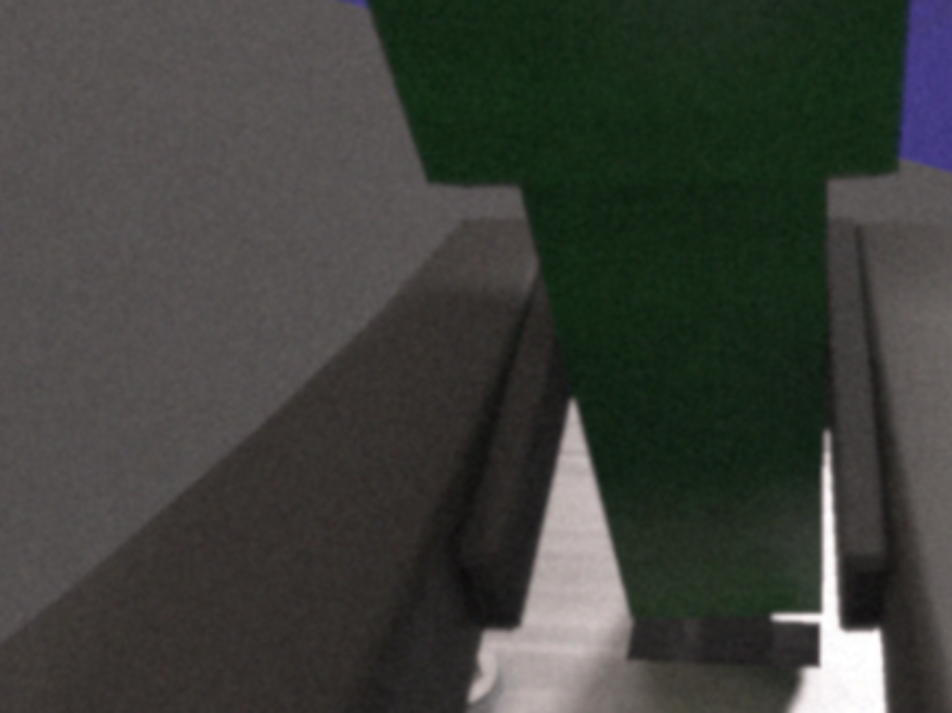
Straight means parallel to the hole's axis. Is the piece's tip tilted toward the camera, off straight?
No.
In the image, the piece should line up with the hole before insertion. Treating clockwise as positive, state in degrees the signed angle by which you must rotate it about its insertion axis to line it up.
+2°
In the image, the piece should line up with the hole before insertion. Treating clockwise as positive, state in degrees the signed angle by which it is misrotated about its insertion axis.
-2°
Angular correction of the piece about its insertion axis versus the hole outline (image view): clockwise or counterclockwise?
clockwise
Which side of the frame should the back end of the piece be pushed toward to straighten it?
Right
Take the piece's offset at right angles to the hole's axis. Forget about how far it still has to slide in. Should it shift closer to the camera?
Yes
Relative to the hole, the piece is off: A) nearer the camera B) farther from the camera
B
